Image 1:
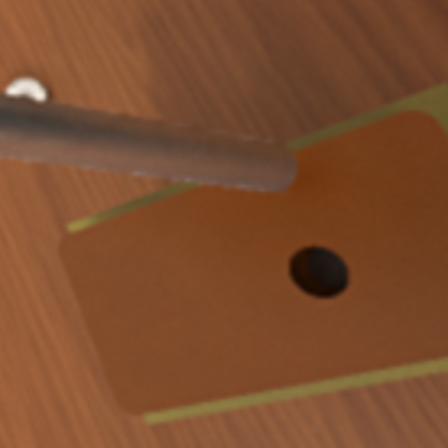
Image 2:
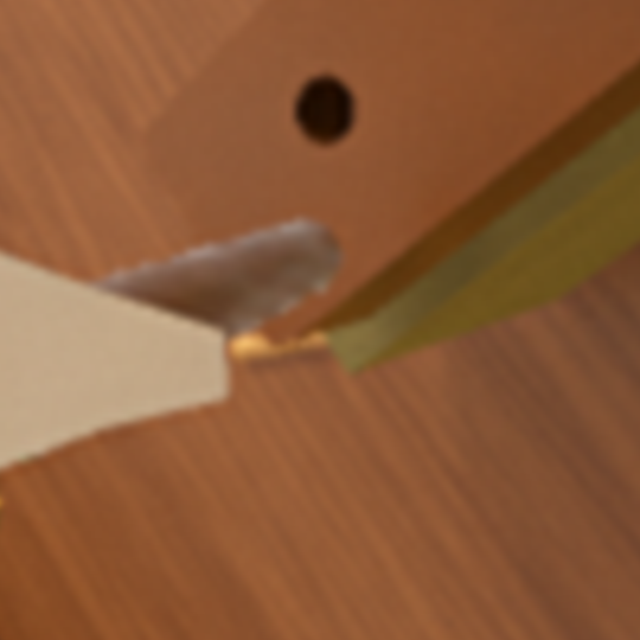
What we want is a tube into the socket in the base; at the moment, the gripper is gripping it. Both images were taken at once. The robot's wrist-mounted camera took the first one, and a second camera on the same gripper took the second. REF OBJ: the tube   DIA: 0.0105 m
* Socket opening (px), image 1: (318, 272)
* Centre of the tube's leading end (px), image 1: (271, 166)
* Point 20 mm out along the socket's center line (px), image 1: (300, 278)
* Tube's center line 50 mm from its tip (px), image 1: (91, 138)
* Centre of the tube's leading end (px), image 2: (304, 257)
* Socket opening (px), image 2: (324, 110)
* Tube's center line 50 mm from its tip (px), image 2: (217, 294)
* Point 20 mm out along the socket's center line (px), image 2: (252, 116)
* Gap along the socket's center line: 21.0 mm
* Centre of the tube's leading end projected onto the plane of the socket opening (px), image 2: (377, 240)
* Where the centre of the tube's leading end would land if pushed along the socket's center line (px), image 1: (291, 170)
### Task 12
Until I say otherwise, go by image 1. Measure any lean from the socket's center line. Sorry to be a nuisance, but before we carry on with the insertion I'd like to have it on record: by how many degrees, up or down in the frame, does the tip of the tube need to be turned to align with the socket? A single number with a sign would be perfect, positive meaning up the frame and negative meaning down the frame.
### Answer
+4°
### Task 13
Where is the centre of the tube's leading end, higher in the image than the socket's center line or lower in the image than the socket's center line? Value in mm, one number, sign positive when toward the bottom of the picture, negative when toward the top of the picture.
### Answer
-22.0
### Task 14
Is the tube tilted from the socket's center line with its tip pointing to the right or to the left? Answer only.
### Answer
Right
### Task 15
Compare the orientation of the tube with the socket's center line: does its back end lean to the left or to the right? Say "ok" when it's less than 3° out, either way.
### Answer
Left
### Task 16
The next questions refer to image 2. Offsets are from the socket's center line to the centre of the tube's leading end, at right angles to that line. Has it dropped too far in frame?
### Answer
Yes
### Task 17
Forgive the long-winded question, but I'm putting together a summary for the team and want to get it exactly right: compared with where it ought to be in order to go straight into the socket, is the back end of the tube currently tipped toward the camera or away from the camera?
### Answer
Toward
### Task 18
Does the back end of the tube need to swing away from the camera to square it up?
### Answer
Yes
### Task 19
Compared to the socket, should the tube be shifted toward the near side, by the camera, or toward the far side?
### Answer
Toward the far side, 6.3 mm.
